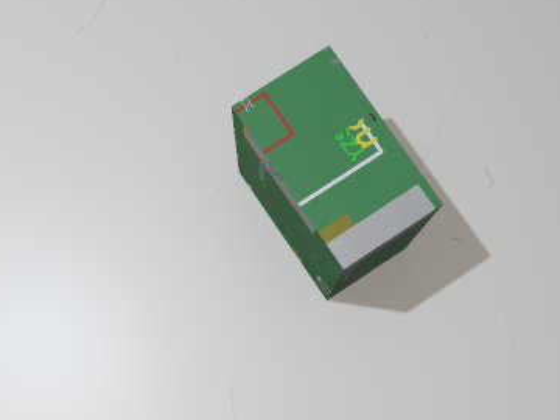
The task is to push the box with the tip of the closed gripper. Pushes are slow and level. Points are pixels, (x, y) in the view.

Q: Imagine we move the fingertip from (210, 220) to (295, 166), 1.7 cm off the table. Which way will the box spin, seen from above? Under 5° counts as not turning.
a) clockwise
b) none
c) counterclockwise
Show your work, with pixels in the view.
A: In the view, it goes mostly right.
The center of mass is at (327, 185). Projected to the push's height, it's at (325, 196).
The push's line passes above the center of mass.
Pushing right, above the center of mass, turns it clockwise.
Answer: a
